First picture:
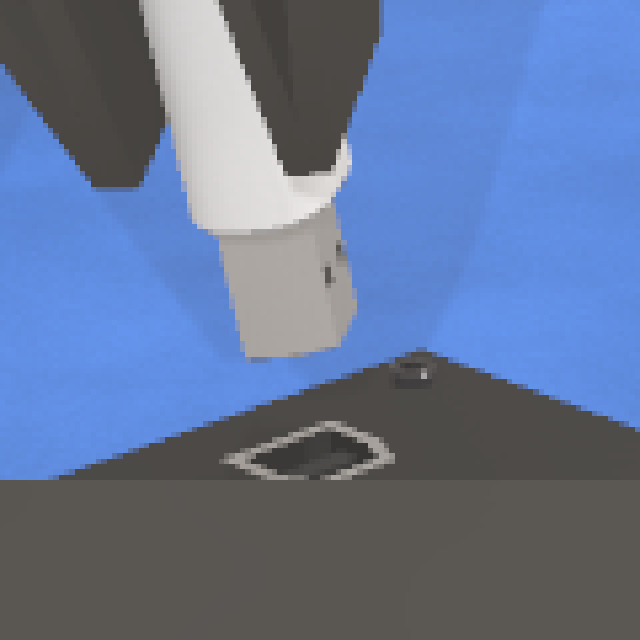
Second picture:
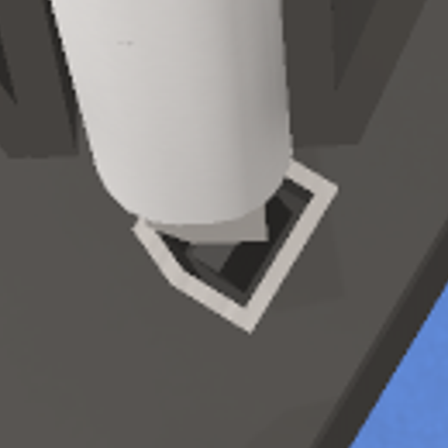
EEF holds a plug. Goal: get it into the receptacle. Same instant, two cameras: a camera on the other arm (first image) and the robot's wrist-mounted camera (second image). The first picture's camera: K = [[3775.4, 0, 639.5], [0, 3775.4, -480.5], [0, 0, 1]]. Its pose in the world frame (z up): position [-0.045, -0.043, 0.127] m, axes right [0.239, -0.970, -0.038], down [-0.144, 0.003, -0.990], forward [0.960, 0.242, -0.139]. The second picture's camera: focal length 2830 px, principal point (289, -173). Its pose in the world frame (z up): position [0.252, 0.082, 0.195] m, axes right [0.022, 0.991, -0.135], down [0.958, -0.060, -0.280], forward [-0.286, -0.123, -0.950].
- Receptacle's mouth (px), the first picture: (317, 456)
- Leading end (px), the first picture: (304, 332)
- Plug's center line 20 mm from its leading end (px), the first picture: (251, 101)
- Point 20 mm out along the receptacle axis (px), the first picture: (304, 211)
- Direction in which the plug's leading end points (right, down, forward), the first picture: [0.18, 0.94, 0.27]
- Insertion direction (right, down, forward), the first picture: [0.04, 0.99, 0.14]
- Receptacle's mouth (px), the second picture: (228, 219)
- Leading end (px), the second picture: (205, 182)
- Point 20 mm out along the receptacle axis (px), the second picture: (175, 168)
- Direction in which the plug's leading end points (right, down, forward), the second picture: [0.03, 0.44, 0.90]
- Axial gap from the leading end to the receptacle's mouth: 10.4 mm
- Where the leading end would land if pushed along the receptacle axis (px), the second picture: (231, 208)
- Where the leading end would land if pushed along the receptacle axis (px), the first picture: (311, 460)

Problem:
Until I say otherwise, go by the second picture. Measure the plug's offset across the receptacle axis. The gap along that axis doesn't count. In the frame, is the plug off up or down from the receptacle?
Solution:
up

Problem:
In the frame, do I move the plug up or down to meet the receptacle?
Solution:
down

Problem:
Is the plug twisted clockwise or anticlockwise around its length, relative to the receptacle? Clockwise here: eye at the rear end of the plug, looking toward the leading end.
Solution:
Anticlockwise

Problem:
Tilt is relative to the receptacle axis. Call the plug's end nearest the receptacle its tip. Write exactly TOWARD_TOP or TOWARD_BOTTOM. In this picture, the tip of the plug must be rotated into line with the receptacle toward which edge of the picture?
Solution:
TOWARD_TOP

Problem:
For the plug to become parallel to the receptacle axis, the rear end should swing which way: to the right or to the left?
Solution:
Left

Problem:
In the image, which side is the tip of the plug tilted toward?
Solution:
Left
